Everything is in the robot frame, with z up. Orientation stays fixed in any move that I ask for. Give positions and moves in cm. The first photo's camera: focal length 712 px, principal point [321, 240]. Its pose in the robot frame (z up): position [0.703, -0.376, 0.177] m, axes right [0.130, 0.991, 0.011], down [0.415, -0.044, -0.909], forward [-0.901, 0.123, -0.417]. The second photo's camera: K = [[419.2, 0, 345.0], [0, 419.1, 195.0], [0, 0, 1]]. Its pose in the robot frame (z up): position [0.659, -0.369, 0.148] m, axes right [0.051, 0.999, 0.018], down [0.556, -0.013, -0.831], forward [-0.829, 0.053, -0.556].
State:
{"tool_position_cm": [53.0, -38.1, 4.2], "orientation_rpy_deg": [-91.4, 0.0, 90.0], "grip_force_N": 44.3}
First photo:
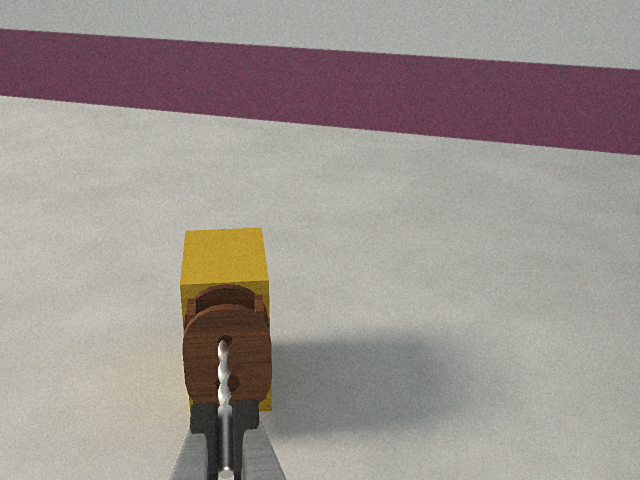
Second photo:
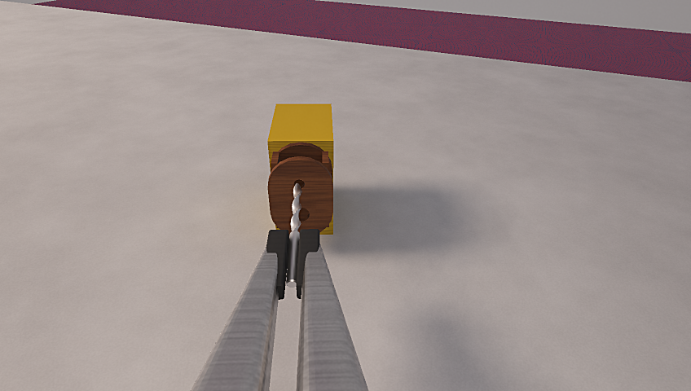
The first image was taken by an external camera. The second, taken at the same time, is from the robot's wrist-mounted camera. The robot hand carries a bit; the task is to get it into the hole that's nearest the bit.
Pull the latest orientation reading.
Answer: [-91.4, 0.0, 90.0]
